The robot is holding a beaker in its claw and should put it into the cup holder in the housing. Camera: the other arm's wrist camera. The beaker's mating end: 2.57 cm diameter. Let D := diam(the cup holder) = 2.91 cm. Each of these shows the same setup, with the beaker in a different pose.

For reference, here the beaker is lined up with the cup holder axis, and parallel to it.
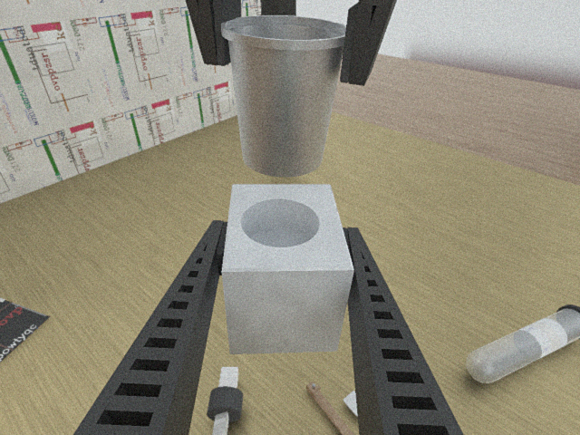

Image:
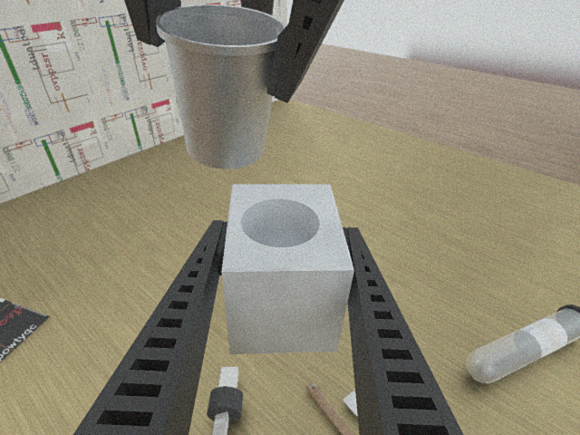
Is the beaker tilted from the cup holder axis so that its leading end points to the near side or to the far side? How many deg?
Far side, 7 deg

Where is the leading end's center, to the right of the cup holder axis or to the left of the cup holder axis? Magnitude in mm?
Left, 18.5 mm

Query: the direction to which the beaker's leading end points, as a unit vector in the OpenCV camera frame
[-0.10, 0.72, 0.69]

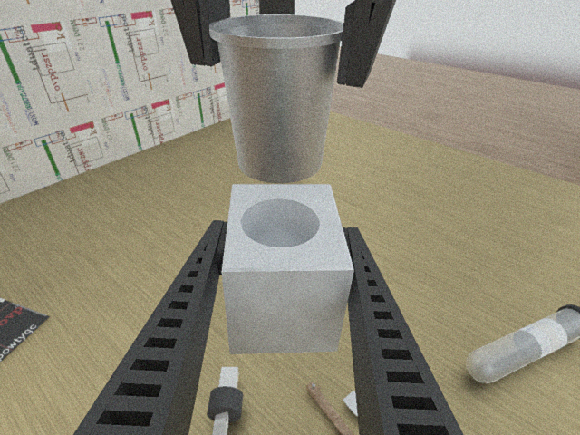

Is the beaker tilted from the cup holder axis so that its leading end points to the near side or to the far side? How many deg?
Near side, 1 deg

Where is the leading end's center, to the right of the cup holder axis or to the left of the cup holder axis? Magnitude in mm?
Left, 0.7 mm

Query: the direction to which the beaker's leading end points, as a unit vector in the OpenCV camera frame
[-0.01, 0.80, 0.59]

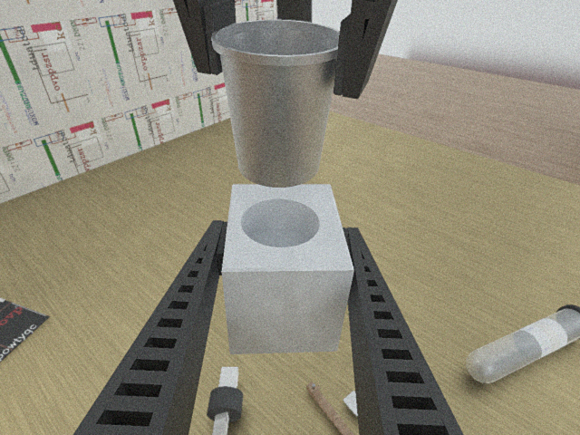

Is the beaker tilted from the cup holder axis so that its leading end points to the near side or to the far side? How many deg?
Far side, 3 deg

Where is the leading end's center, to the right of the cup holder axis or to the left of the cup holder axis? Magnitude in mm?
Left, 1.1 mm

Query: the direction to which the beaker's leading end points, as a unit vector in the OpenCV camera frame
[-0.03, 0.76, 0.65]

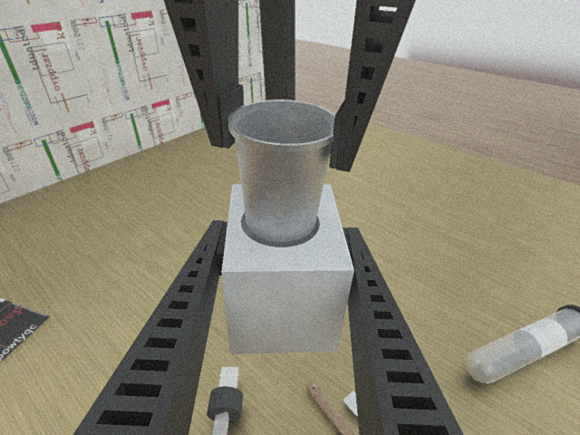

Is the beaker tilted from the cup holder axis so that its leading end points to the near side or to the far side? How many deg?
Far side, 1 deg

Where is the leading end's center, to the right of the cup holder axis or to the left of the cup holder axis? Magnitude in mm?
Right, 0.2 mm

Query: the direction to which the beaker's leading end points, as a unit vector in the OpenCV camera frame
[-0.05, 0.79, 0.61]

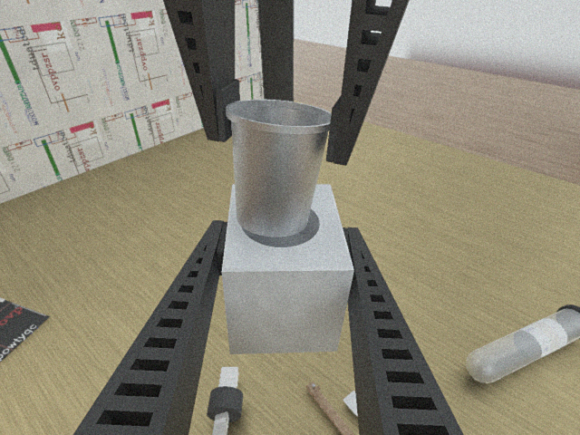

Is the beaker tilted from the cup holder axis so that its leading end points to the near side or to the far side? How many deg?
Near side, 8 deg

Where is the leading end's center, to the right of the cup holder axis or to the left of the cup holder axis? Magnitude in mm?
Left, 3.0 mm

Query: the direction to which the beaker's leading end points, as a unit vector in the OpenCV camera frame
[-0.10, 0.87, 0.48]

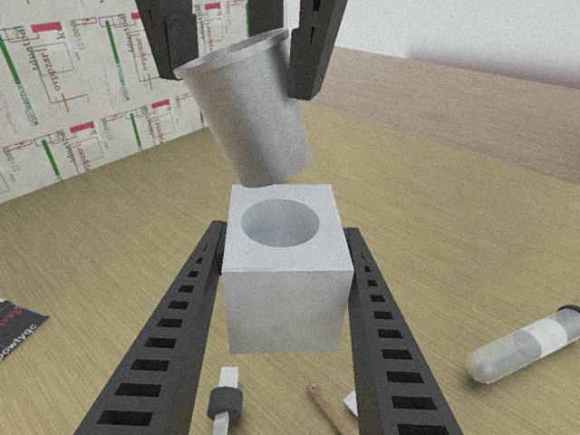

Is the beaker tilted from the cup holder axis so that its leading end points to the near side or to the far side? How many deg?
Near side, 6 deg

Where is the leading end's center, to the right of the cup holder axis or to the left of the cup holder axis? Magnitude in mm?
Left, 2.6 mm

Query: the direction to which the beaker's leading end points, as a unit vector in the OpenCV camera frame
[0.31, 0.81, 0.49]
